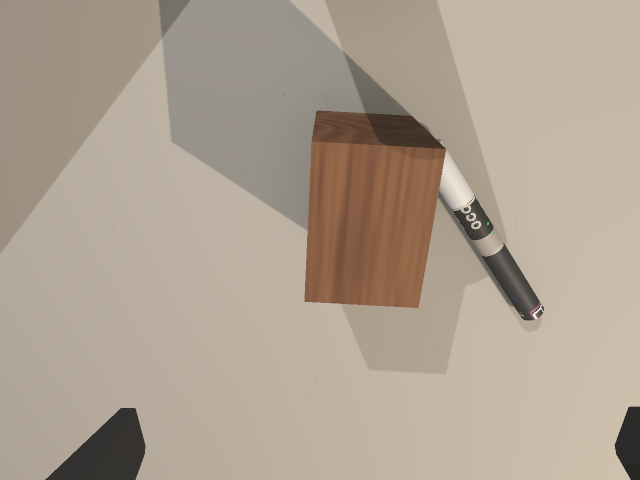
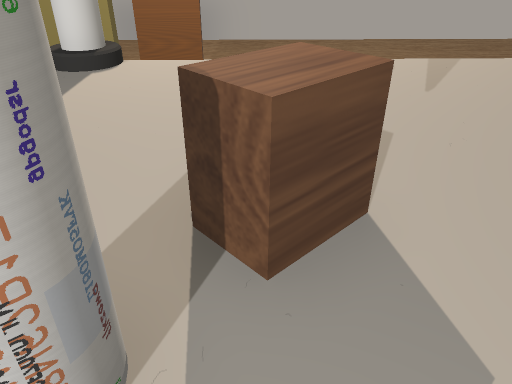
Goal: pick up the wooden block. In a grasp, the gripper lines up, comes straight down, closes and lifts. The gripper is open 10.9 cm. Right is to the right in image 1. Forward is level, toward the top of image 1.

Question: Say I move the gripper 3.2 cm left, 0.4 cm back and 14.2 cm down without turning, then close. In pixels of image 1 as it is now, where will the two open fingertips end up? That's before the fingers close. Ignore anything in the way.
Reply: [186, 215] and [393, 212]

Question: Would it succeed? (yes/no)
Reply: no

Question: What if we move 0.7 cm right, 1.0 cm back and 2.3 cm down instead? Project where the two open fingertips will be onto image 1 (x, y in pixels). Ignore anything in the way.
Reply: [203, 387] and [587, 386]
